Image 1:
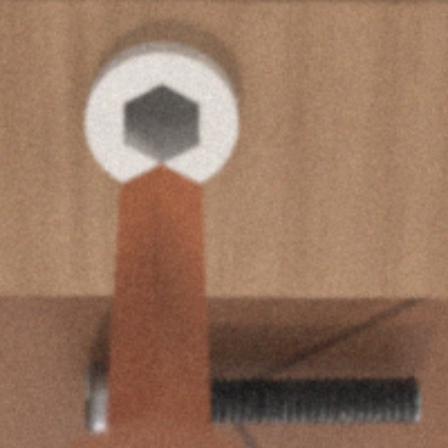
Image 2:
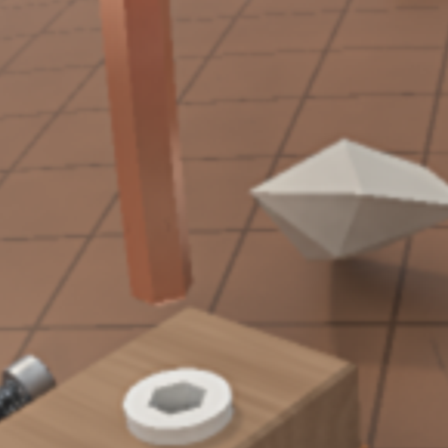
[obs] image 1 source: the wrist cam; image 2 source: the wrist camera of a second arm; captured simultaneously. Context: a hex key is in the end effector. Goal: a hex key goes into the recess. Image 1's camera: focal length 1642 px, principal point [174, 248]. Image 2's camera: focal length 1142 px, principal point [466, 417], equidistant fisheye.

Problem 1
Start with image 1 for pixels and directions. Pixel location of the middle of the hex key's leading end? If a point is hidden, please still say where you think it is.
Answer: [161, 202]
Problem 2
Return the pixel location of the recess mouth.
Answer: [161, 124]
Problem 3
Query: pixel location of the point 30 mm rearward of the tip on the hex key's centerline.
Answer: [158, 389]
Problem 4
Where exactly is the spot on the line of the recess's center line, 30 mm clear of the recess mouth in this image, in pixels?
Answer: [160, 278]
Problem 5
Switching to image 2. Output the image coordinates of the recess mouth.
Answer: [177, 397]
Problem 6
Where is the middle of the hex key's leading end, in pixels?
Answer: [162, 292]
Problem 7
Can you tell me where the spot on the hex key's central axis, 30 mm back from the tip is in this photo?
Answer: [140, 71]
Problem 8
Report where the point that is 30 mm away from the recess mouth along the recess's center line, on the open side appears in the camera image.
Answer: [152, 195]
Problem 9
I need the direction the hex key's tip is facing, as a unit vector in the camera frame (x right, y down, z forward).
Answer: [-0.02, 0.83, 0.55]
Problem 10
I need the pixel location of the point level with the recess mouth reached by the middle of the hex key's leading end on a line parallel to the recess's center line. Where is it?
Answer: [176, 397]
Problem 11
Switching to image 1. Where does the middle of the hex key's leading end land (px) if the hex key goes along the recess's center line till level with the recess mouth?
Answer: [161, 125]
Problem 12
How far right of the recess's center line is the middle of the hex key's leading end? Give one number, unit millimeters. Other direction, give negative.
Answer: 0
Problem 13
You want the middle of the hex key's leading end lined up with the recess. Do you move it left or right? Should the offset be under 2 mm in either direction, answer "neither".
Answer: neither
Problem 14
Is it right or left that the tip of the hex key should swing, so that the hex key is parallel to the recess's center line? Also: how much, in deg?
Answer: 0°
